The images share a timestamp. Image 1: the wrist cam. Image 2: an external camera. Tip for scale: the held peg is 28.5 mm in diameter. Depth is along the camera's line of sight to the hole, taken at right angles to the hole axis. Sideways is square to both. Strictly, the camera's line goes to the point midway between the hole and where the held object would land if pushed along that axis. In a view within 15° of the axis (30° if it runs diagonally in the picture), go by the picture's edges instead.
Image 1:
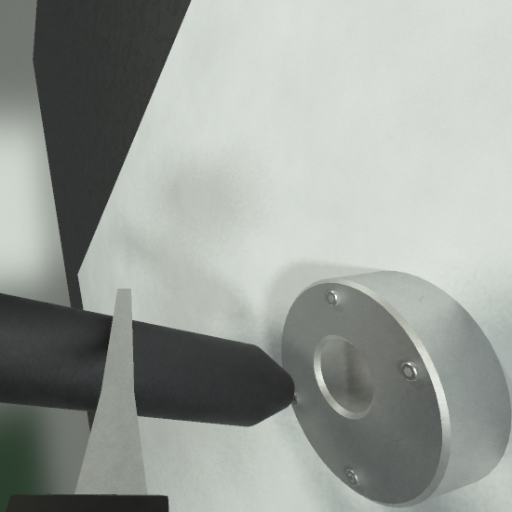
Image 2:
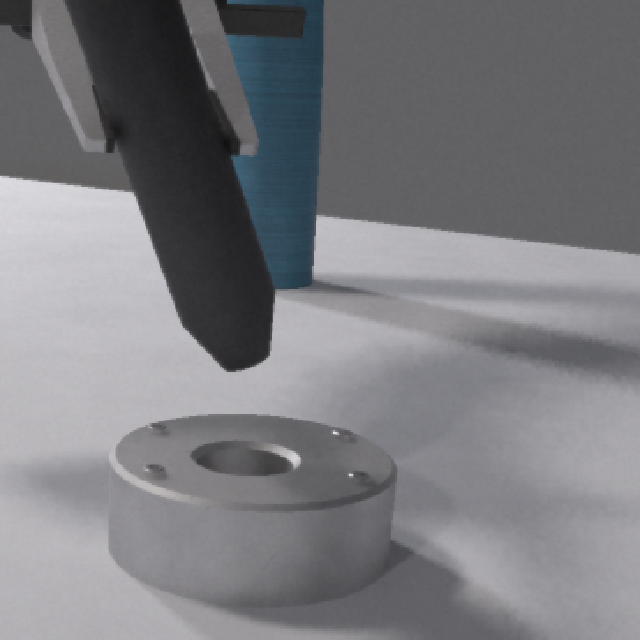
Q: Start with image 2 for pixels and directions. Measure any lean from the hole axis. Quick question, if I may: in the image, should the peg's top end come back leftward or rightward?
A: It should come back 20.9° rightward.
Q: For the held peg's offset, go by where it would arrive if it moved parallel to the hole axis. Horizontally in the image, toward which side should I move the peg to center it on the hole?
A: The right.
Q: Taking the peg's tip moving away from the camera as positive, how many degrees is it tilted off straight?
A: 4.9°
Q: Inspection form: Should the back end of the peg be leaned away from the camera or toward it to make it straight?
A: The back end should be leaned 4.9° away from the camera.
